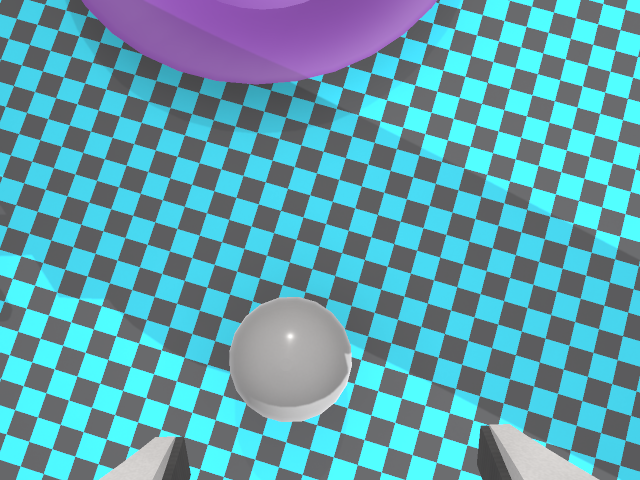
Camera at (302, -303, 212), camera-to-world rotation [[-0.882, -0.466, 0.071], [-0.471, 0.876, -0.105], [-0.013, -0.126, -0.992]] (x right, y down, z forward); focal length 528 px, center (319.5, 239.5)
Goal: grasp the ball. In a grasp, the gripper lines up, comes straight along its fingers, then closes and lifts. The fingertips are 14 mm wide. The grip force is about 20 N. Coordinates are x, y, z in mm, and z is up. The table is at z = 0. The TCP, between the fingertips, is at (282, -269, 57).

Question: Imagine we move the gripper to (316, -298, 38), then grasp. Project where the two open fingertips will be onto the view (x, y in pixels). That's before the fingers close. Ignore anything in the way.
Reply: (158, 305) and (408, 295)

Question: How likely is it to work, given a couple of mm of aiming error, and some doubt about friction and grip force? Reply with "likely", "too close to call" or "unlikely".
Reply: unlikely

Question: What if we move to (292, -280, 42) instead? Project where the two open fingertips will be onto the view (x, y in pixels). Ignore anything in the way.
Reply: (190, 392) and (451, 382)

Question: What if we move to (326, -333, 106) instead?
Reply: (96, 132) and (490, 116)

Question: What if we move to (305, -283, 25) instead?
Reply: (176, 359) and (412, 350)

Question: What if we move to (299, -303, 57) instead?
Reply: (195, 317) and (476, 306)
